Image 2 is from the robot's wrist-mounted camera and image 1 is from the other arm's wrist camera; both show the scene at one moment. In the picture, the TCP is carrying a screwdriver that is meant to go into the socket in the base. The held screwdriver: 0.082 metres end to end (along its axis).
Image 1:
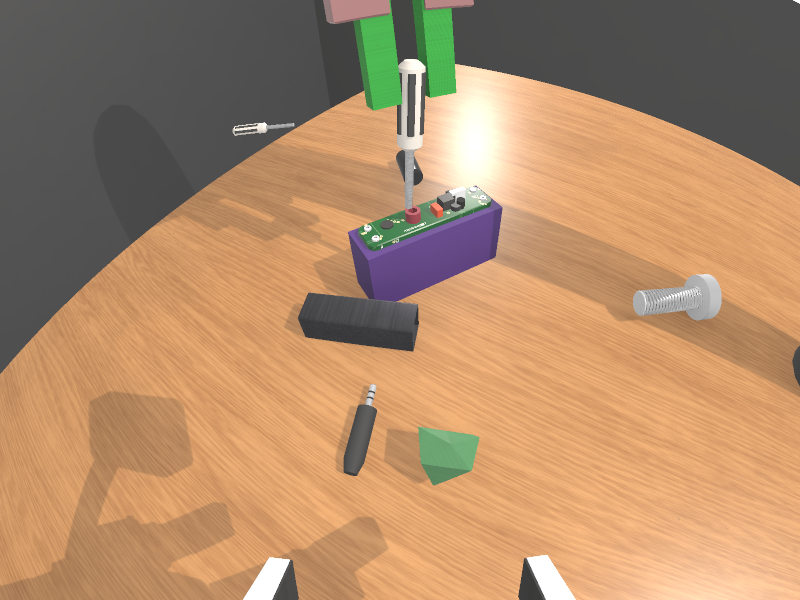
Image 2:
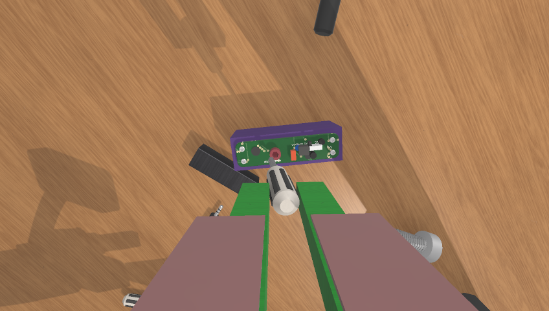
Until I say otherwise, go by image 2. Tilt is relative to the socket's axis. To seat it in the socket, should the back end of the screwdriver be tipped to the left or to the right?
left
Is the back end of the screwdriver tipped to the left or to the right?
right
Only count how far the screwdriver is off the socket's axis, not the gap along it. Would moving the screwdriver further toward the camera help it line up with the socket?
Yes
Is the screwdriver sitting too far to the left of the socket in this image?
Yes
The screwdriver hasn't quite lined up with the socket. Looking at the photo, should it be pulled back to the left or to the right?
It should be pulled back to the right.
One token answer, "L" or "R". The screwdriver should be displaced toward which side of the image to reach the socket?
R
